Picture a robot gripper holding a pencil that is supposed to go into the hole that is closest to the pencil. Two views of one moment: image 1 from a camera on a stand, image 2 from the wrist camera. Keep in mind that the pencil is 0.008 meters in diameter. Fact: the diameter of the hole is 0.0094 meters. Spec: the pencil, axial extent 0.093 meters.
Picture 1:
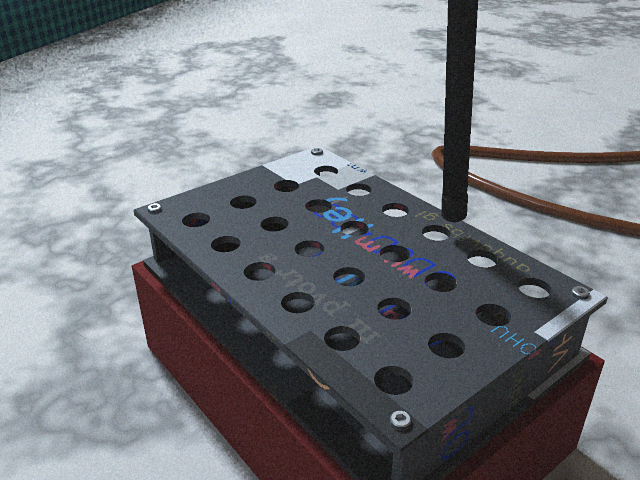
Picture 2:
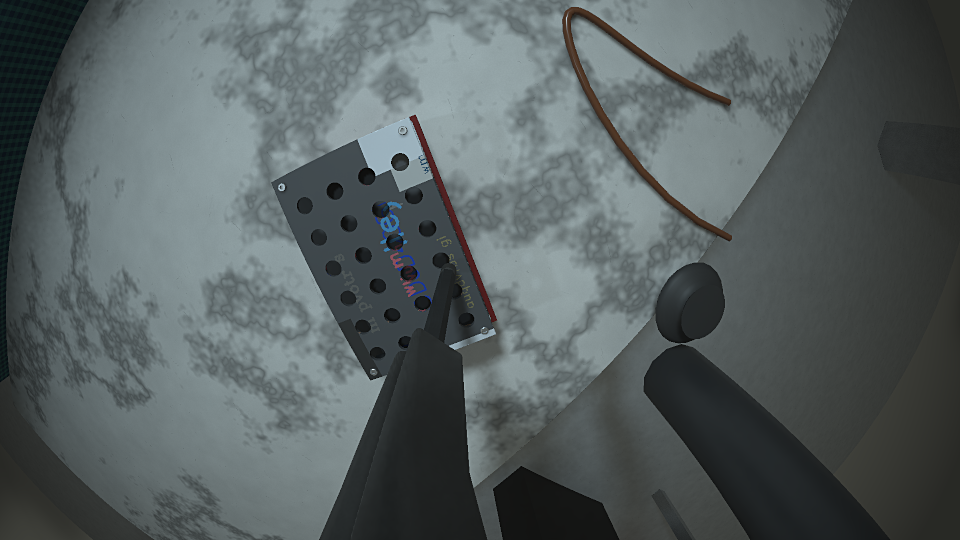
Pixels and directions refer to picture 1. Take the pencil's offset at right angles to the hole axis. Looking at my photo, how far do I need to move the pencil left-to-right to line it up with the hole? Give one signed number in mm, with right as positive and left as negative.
-5.0 mm

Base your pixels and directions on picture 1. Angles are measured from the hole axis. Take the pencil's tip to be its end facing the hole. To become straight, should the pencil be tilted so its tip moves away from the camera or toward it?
It should be tilted so its tip moves toward the camera.

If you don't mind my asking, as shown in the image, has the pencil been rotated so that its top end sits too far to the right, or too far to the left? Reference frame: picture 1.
Its top end sits 4.0° too far to the left.
